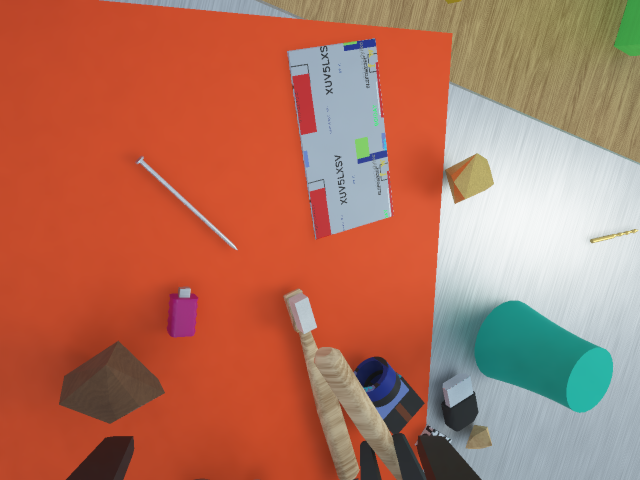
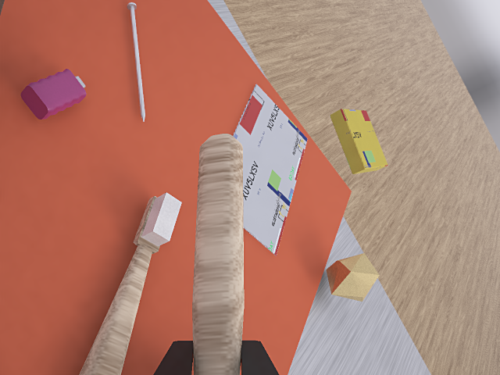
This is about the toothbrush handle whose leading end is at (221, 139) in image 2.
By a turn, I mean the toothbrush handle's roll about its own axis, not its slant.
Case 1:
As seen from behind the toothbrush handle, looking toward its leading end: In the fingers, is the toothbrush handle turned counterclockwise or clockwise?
counterclockwise
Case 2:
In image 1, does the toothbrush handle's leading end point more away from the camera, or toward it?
toward
